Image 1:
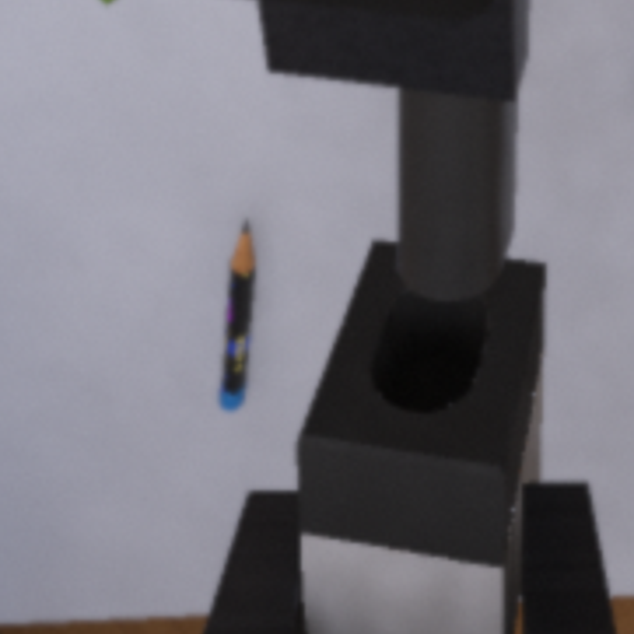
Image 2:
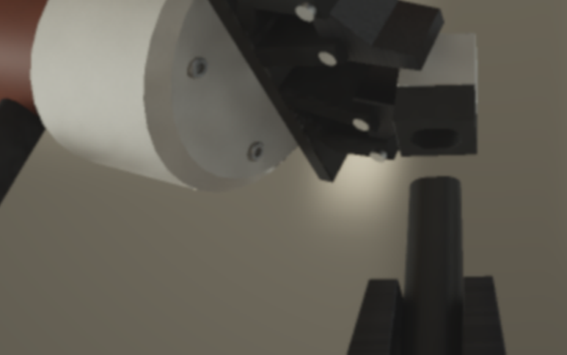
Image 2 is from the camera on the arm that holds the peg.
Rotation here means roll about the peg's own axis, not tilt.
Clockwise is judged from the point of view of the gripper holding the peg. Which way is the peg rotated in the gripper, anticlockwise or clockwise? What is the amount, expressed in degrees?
clockwise, 3°
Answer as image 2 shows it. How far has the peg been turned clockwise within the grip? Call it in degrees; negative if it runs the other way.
3
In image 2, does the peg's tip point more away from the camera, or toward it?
away
